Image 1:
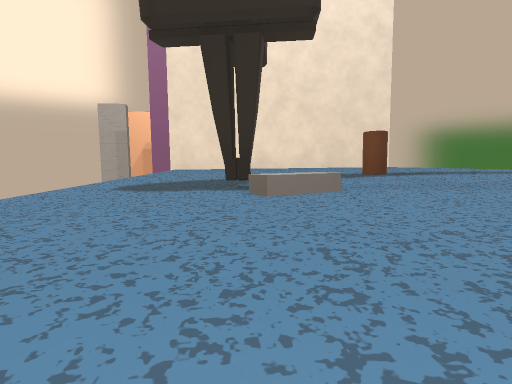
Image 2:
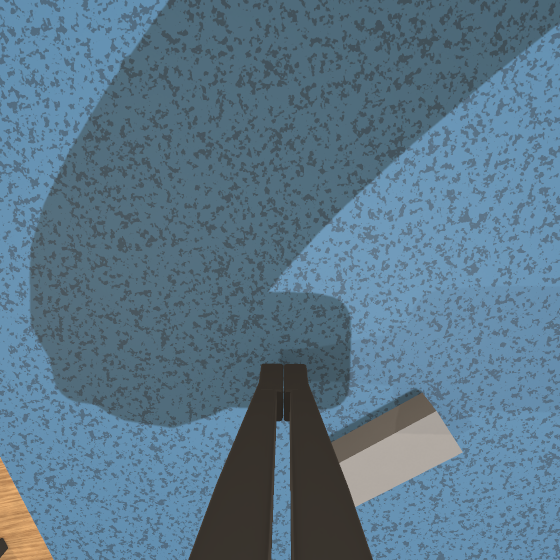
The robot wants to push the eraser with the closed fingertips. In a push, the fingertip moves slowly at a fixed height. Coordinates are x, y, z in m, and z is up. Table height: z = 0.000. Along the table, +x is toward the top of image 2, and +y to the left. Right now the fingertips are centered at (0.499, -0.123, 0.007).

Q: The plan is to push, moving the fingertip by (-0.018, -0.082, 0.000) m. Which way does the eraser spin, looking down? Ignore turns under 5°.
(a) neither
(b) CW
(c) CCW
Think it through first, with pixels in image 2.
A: The push goes from (283, 377) to (494, 421).
In image 2, it goes mostly right.
The center of mass is at (382, 452).
The push's line passes above the center of mass.
Pushing right, above the center of mass, turns it clockwise.
Answer: b
